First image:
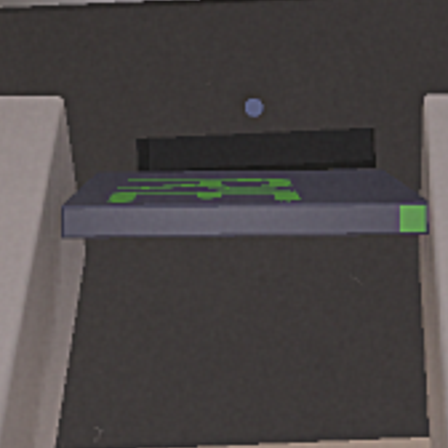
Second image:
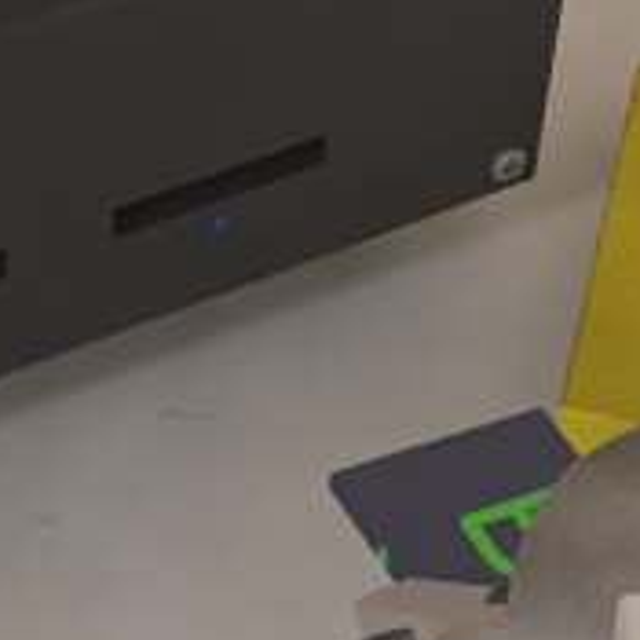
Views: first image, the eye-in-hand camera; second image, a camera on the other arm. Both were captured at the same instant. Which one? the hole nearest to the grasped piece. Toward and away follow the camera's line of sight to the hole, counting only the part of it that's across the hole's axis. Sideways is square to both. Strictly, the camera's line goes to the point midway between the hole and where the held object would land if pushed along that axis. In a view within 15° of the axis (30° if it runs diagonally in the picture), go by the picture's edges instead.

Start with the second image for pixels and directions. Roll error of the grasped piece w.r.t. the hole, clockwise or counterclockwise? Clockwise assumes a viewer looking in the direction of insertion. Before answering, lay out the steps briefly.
Across its leading end, its midline runs from (328, 479) to (538, 412)
Matched to the hole, that would run from (328, 482) to (539, 409)
So it's rolled about 2° clockwise
Final answer: Clockwise

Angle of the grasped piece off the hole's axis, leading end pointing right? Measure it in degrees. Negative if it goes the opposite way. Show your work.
Leading end at (435, 445)
10 mm back along its center line: (486, 515)
If it were straight, that would be at (492, 513)
The difference has a component of 5.4 px left
At about 10.38 px/mm, that's 5.4 / 10.38 = 0.5 mm
Its rear end leans asin(0.5 / 10) = 3° that way, so its leading end points right
Final answer: 3
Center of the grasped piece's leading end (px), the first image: (240, 183)
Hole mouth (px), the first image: (255, 153)
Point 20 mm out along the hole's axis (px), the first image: (248, 165)
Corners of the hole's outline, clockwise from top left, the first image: (136, 138), (373, 127), (376, 167), (137, 178)
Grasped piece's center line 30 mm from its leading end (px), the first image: (246, 217)
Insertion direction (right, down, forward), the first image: [0.02, 0.11, 0.99]
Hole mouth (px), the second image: (220, 186)
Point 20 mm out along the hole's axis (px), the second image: (319, 303)
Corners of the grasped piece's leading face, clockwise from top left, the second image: (329, 471), (540, 405), (537, 420), (327, 486)
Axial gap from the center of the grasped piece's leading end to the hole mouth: 42.3 mm
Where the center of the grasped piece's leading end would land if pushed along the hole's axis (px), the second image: (218, 187)
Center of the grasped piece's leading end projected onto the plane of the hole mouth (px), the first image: (259, 152)

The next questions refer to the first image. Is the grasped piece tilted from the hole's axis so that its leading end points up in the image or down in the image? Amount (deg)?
0 deg
